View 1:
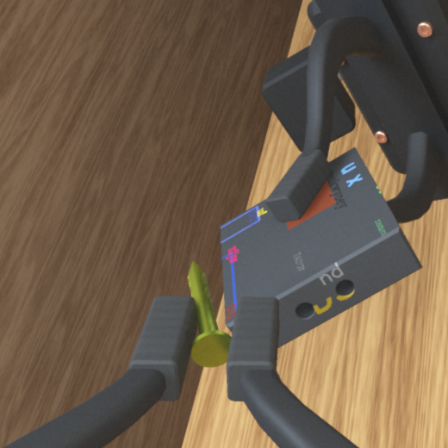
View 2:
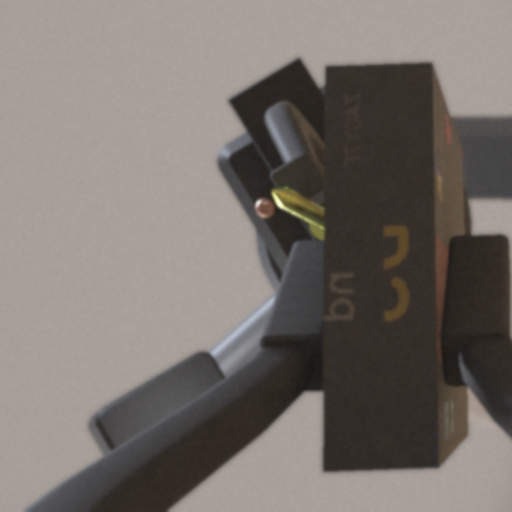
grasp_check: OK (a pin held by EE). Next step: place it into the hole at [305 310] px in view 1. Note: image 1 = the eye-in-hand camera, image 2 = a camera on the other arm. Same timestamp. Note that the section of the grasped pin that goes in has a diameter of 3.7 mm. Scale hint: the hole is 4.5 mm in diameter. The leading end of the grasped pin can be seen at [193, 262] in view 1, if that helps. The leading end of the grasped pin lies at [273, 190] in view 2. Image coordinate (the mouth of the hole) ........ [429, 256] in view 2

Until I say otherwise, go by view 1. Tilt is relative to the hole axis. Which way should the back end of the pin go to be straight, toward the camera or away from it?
Toward the camera, by 6°.
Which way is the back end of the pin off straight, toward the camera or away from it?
Away from the camera, by 6°.
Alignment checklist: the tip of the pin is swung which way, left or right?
left
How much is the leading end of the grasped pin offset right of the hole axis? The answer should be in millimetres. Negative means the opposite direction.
-24
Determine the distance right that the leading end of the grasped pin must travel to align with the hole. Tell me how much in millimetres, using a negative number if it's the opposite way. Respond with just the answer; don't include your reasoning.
24
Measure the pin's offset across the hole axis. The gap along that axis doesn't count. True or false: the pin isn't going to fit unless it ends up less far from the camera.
False
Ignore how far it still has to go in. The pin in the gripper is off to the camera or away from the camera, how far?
To the camera, 19 mm.
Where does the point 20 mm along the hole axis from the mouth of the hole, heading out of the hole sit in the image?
[317, 361]
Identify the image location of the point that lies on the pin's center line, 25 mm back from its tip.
[209, 334]
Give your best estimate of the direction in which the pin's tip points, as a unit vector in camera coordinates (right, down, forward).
[-0.27, -0.53, 0.80]
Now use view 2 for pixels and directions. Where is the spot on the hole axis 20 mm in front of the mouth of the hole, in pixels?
[439, 266]
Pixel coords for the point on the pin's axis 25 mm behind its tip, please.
[321, 217]
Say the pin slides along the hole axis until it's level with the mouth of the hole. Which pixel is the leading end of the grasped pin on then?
[267, 186]
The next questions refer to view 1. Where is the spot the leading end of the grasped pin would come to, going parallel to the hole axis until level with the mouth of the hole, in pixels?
[193, 252]
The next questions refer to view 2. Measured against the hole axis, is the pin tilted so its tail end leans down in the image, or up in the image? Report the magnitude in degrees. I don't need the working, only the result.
Down, 3°
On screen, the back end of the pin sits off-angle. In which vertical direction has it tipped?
Down
